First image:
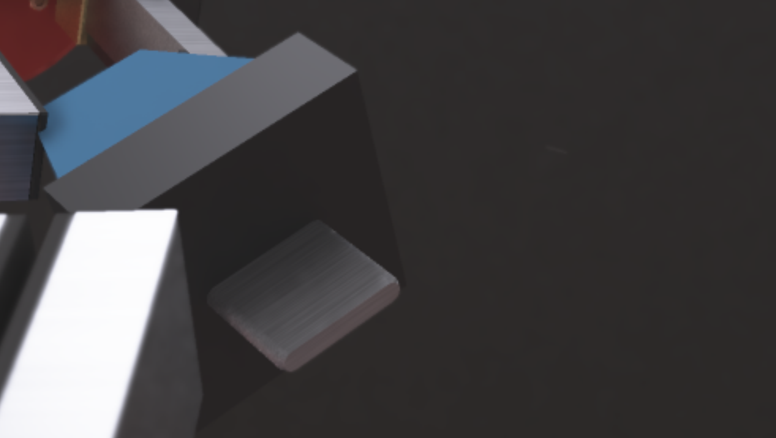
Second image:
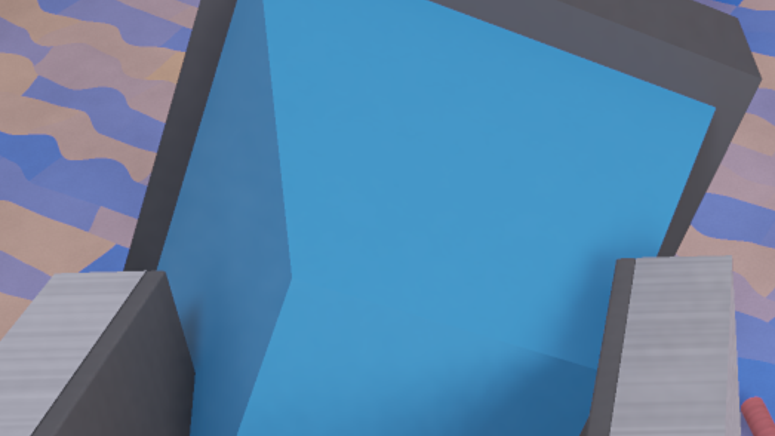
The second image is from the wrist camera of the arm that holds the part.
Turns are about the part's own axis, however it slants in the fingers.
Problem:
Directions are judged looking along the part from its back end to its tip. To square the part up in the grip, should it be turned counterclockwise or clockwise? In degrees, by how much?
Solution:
28° counterclockwise
